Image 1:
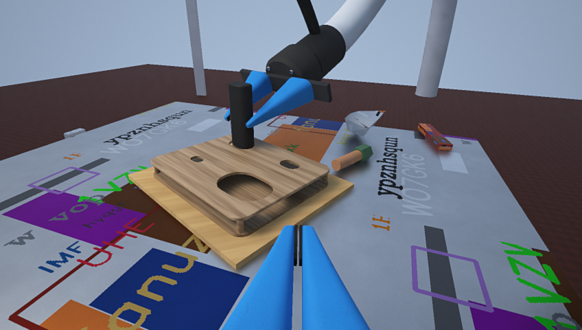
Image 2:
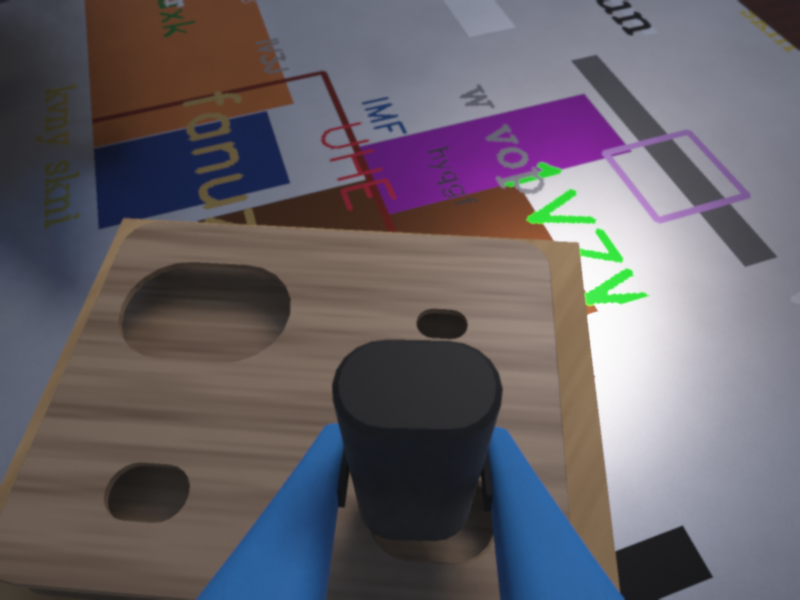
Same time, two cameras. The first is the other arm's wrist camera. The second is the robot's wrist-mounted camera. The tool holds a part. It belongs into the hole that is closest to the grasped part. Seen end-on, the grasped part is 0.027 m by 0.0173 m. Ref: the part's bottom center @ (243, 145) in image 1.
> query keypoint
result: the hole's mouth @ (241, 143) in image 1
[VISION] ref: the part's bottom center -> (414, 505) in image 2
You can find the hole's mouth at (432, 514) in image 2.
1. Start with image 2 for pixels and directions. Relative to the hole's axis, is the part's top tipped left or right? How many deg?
0 deg
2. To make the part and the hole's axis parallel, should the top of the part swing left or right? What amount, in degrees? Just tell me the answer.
0 deg
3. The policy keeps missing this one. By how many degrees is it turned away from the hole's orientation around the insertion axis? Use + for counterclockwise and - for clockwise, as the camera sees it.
3°
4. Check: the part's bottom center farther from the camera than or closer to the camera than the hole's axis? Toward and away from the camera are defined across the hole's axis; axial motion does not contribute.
farther
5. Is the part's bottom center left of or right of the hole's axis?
left
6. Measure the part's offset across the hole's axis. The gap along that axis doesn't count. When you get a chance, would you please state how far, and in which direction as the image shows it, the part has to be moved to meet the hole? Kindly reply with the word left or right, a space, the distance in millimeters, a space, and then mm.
right 4.7 mm
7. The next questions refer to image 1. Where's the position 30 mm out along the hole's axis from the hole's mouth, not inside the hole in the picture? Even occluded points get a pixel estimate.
(240, 117)
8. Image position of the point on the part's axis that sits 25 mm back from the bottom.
(242, 123)
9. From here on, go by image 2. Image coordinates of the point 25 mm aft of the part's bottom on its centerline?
(414, 471)
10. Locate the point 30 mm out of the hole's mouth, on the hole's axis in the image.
(437, 473)
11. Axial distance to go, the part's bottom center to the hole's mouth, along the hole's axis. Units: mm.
0.2 mm
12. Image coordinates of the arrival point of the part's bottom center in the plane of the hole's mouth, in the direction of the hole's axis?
(414, 505)
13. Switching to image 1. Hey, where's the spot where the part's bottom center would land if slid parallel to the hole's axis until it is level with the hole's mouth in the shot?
(243, 145)
